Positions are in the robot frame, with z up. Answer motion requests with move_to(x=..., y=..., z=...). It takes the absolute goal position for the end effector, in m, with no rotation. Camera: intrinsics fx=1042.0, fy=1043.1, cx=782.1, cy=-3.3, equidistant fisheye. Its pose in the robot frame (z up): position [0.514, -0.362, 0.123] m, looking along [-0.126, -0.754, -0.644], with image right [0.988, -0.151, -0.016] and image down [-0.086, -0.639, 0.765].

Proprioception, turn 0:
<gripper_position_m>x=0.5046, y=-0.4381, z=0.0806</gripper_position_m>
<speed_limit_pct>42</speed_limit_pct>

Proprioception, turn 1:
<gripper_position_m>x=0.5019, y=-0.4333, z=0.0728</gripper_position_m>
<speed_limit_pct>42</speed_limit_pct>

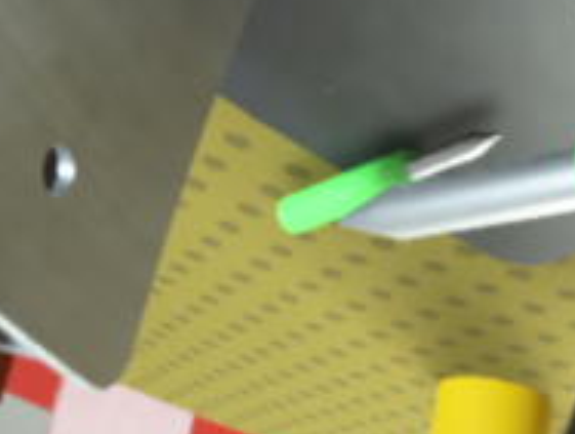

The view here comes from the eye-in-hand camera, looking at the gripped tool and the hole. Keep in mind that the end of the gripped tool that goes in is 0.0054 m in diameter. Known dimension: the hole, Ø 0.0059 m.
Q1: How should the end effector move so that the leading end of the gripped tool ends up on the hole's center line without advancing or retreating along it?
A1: move_to(x=0.5025, y=-0.4305, z=0.0724)

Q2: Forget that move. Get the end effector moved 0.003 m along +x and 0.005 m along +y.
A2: move_to(x=0.5049, y=-0.4283, z=0.0728)
